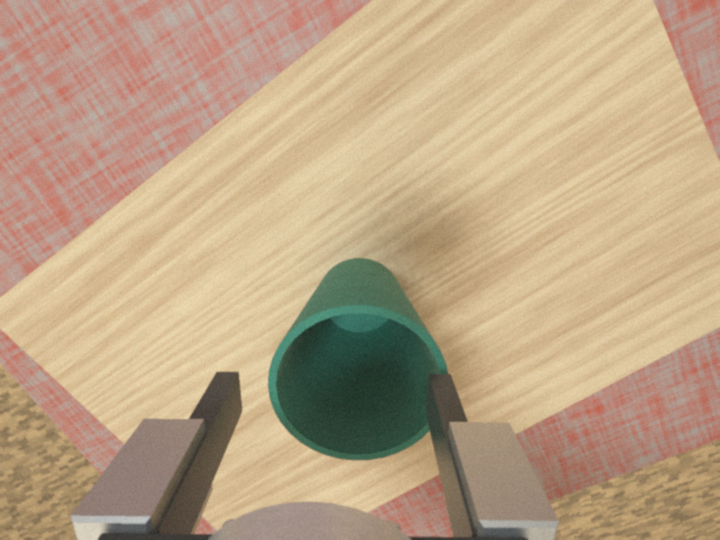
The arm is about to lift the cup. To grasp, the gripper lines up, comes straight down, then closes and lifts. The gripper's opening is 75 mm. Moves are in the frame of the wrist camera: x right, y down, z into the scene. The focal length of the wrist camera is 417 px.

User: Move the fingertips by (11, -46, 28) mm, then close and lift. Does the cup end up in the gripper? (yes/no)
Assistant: no
